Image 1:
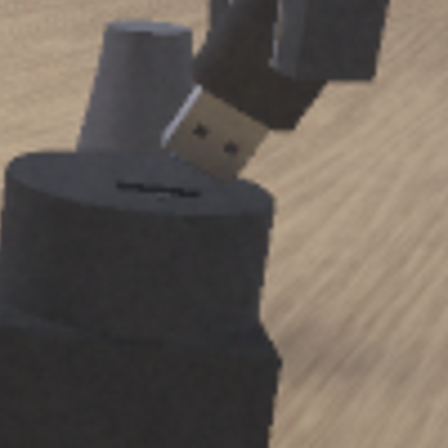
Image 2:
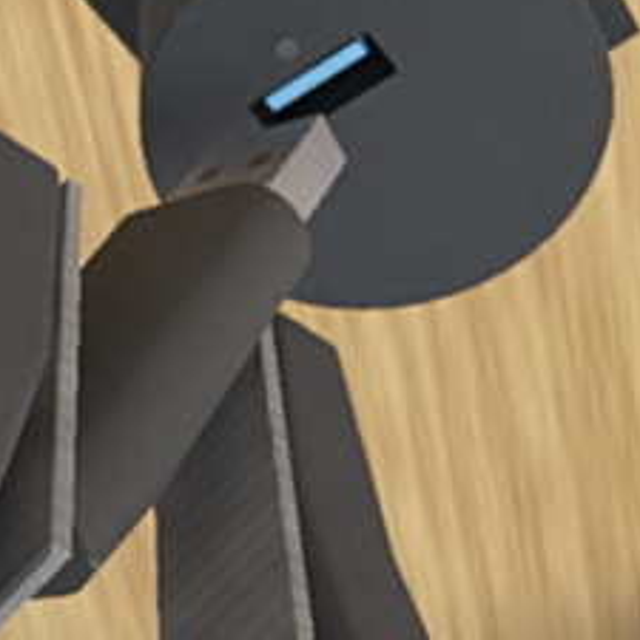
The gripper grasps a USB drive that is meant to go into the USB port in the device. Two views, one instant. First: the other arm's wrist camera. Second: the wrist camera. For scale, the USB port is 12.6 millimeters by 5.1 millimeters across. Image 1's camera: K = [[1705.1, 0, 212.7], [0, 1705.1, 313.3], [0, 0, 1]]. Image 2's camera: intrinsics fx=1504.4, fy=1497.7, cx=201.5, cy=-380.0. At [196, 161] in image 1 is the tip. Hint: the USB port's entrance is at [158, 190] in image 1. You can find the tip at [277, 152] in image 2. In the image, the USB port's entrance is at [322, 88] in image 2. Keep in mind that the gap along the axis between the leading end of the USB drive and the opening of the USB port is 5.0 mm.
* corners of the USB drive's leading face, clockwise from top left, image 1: [162, 135], [230, 173], [229, 188], [161, 149]
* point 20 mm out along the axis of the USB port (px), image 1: [176, 57]
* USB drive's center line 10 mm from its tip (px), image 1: [232, 110]
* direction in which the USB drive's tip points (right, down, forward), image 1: [-0.53, 0.71, 0.46]
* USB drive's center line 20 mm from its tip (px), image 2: [162, 306]
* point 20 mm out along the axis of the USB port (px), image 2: [351, 253]
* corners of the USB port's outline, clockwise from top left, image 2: [245, 106], [366, 29], [400, 71], [279, 146]
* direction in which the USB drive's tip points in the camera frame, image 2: [0.45, -0.25, 0.85]
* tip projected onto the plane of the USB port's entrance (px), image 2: [273, 115]
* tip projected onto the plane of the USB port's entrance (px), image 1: [191, 194]
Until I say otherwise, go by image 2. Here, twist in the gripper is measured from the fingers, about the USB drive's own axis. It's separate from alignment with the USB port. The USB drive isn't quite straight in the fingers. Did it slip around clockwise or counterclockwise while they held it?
It slipped around clockwise, 13.7 degrees.
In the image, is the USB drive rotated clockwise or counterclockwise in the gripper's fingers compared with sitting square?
clockwise
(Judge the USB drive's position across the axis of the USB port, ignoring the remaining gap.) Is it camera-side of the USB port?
No.
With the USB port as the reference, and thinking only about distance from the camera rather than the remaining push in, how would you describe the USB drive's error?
Further from the camera than the target
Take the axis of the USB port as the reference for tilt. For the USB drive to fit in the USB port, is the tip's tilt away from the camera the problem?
Yes
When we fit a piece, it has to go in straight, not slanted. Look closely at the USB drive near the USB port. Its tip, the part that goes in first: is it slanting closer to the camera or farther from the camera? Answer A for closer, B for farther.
B
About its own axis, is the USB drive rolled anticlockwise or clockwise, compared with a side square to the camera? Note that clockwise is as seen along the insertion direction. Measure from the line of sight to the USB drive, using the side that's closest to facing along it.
clockwise
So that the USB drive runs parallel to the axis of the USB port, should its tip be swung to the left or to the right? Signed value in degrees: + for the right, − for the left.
-28.2
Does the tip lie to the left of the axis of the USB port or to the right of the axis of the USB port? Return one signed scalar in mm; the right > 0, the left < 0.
-4.6
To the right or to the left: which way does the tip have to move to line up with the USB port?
right
